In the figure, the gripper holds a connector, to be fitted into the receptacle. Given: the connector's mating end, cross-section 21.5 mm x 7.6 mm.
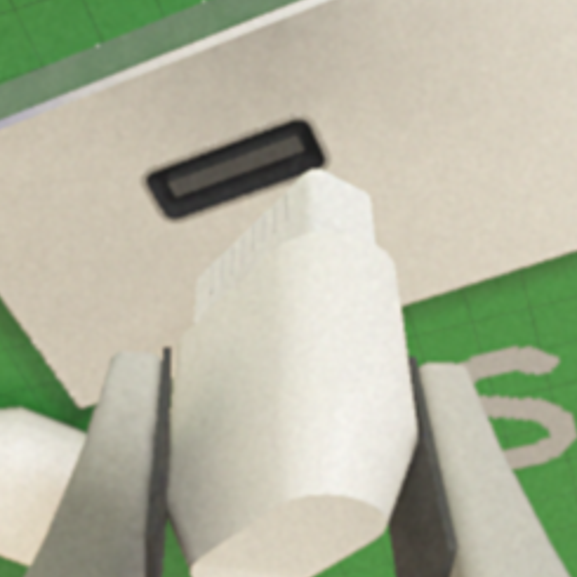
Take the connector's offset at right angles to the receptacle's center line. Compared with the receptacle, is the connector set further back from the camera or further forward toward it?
Further forward
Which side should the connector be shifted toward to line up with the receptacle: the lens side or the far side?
the far side
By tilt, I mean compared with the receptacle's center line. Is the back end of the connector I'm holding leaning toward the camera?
No.
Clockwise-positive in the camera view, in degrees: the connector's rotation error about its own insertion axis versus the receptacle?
-32°
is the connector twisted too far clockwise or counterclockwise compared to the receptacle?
counterclockwise
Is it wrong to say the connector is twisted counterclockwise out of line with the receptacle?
No
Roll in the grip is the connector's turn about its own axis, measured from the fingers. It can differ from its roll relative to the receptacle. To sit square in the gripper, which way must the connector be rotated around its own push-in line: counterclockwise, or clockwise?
It must be rotated counterclockwise, by 31 degrees.
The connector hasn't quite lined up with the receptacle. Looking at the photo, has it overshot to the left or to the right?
It has overshot to the right.
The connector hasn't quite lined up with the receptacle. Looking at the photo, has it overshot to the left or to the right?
It has overshot to the right.
